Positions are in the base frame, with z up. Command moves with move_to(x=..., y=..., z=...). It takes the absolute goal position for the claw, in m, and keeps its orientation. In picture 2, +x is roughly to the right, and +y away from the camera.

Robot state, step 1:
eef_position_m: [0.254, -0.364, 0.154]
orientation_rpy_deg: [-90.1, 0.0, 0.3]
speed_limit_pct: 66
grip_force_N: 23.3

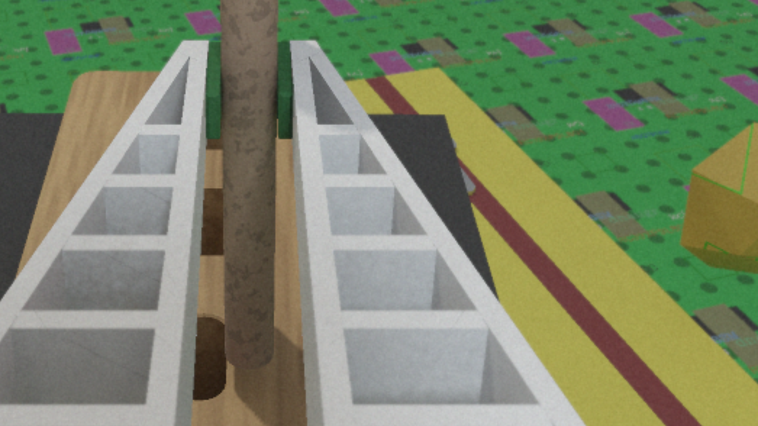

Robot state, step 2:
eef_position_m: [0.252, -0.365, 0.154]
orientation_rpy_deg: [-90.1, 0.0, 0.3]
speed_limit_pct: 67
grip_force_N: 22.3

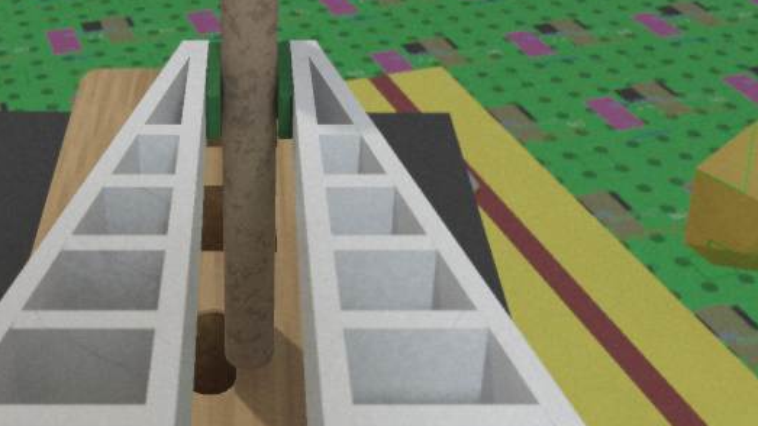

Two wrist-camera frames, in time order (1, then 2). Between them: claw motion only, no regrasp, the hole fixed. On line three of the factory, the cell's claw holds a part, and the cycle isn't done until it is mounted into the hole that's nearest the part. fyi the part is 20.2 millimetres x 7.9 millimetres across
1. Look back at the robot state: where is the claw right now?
[0.252, -0.365, 0.154]
